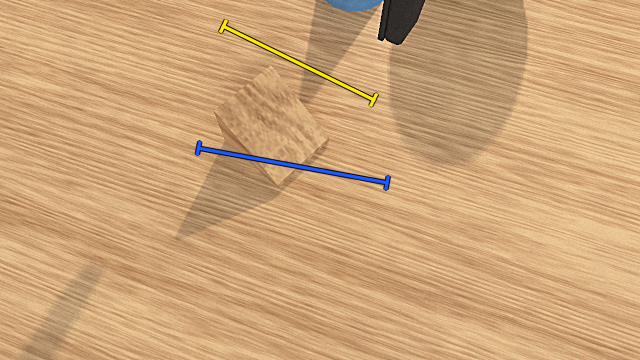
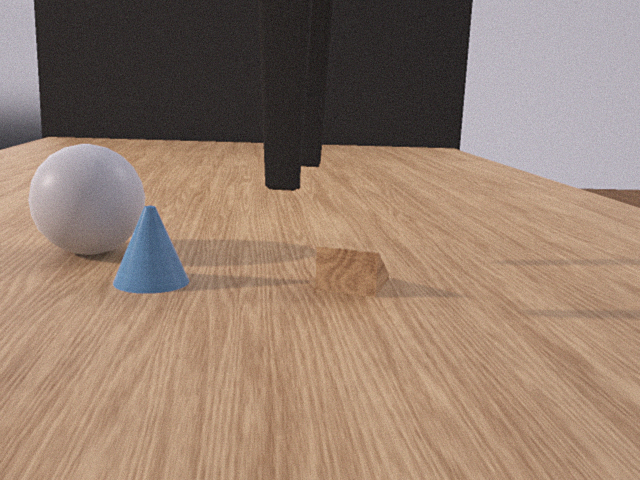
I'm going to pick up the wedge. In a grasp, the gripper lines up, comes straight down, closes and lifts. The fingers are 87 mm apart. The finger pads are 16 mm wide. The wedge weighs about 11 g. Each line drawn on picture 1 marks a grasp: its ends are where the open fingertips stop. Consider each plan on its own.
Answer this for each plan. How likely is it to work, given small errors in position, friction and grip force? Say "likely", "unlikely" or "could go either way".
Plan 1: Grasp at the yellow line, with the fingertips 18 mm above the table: unlikely
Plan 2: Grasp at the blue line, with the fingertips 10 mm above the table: unlikely
